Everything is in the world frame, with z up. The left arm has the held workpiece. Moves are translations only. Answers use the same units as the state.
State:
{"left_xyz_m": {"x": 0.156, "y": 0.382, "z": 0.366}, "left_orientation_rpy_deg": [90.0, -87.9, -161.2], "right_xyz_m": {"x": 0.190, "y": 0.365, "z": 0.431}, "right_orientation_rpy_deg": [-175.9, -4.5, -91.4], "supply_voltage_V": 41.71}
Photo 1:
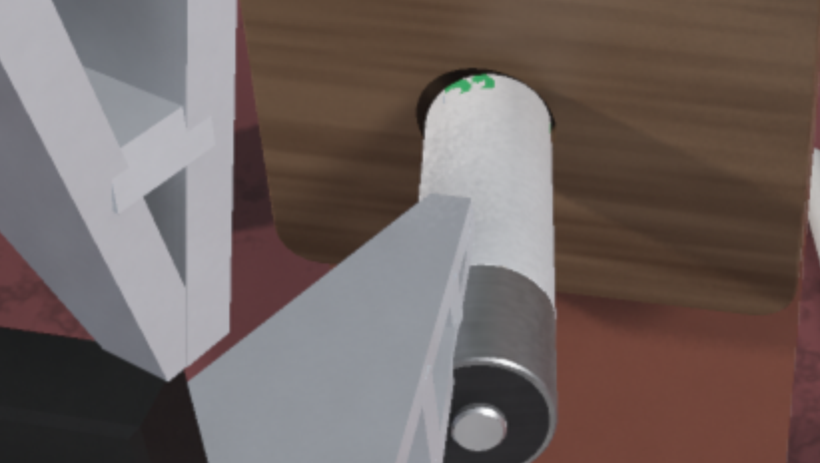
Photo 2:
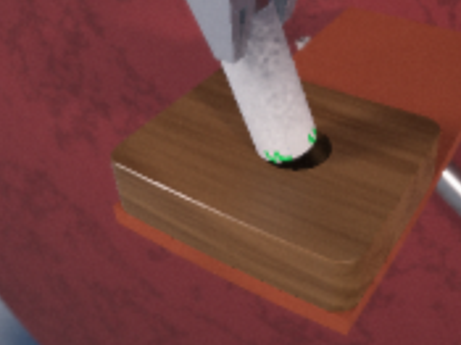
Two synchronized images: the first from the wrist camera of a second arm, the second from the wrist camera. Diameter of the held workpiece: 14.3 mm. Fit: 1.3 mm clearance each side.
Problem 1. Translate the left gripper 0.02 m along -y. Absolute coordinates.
{"x": 0.156, "y": 0.362, "z": 0.366}
